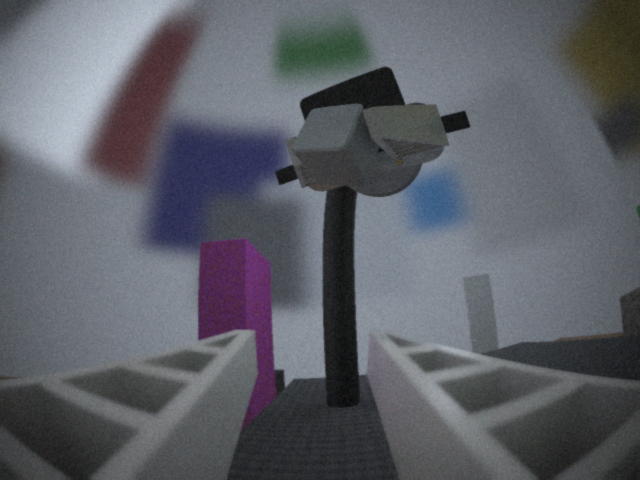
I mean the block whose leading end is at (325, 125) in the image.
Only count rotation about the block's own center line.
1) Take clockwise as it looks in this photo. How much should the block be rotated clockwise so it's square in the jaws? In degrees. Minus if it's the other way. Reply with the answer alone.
-22
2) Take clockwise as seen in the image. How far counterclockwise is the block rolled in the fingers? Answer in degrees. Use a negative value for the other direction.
-22
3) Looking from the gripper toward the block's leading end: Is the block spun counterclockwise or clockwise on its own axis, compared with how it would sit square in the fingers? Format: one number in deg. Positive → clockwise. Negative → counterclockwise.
-22
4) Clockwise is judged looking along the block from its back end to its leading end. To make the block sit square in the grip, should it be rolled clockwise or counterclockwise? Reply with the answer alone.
clockwise
